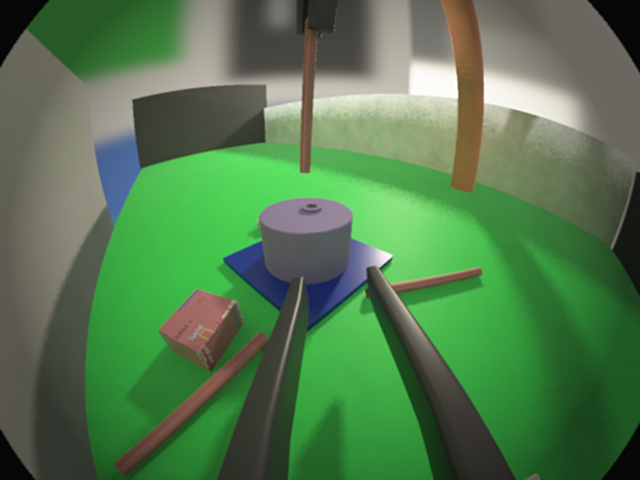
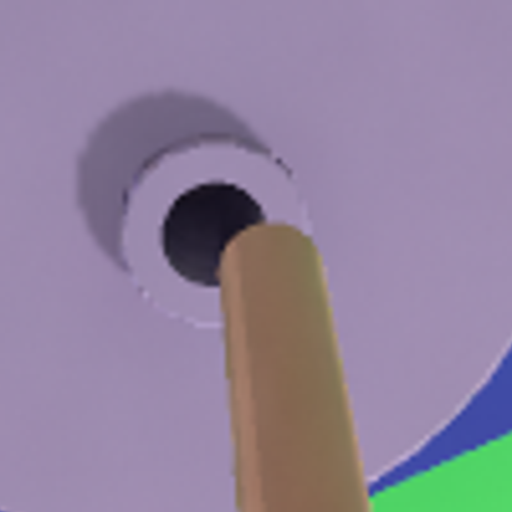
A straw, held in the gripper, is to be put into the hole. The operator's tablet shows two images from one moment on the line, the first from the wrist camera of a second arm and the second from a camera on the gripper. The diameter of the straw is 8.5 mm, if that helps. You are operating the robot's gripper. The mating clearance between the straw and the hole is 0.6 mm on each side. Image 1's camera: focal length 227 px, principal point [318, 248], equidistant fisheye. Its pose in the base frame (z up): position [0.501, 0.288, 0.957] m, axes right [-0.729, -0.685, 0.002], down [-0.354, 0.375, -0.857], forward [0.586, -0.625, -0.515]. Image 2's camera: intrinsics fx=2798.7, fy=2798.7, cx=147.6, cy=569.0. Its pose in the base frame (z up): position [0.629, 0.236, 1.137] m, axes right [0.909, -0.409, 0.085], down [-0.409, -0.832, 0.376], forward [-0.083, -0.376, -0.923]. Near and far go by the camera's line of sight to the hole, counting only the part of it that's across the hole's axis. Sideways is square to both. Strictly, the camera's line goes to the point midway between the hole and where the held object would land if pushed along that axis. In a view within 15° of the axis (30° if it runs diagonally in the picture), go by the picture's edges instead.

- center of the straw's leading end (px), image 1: [305, 172]
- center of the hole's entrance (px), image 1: [311, 206]
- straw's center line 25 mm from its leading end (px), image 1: [306, 140]
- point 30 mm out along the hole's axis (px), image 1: [311, 170]
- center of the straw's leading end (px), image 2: [271, 273]
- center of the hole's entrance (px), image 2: [214, 234]
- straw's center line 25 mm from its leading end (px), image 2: [285, 374]
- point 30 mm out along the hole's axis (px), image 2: [254, 332]
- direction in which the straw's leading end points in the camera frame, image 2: [0.00, -0.39, 0.92]
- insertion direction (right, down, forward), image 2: [-0.08, -0.38, 0.92]
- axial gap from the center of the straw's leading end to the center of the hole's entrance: 28.7 mm
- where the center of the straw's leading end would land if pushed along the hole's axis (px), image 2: [231, 185]
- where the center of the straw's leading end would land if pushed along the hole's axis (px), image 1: [305, 206]

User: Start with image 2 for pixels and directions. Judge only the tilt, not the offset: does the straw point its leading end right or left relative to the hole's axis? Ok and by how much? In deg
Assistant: 5 degrees right

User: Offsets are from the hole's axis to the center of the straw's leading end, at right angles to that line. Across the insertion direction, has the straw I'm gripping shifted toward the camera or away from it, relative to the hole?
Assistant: It has shifted toward the camera.

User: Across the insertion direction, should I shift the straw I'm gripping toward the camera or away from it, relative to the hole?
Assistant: I should shift it away from the camera.

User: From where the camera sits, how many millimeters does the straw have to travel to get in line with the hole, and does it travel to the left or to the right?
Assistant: 3.2 mm, to the left

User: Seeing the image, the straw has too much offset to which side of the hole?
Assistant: The right

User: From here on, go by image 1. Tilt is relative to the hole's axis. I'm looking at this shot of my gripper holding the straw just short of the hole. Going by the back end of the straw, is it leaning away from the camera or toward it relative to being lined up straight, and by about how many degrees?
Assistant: Toward the camera, 4°

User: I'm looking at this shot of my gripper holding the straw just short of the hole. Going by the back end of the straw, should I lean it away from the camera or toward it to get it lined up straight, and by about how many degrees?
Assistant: Away from the camera, 4°
